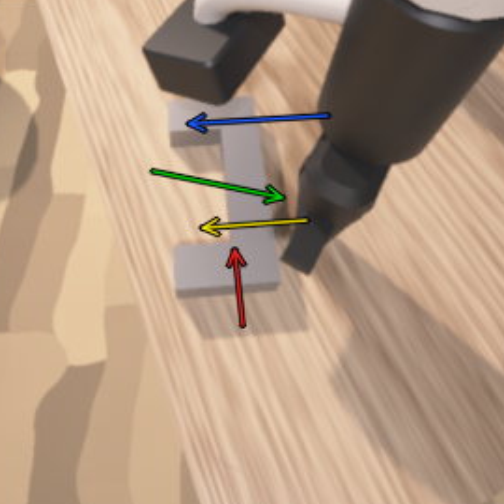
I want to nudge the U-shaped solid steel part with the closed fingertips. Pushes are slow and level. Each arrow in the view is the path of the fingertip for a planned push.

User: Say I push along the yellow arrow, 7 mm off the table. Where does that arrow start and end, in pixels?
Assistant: From [307, 220] to [202, 227]

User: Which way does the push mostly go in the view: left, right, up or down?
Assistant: left

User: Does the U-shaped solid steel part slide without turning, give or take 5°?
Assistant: No.
